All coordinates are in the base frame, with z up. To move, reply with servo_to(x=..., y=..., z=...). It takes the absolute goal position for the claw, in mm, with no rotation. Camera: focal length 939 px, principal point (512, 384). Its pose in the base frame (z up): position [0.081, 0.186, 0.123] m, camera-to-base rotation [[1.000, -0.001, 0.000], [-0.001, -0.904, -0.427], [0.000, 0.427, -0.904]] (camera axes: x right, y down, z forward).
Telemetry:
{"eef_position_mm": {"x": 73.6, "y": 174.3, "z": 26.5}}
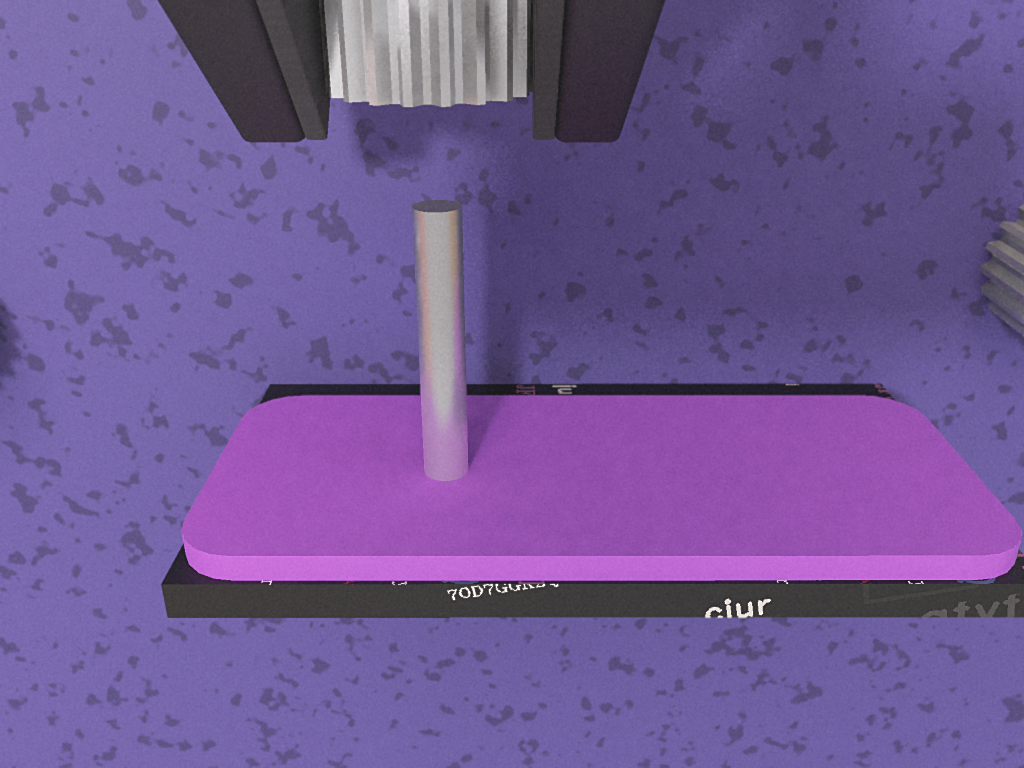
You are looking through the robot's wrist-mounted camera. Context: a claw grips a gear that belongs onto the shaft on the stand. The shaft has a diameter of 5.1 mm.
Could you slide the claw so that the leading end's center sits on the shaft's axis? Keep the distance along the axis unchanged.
servo_to(x=73.8, y=174.3, z=26.5)
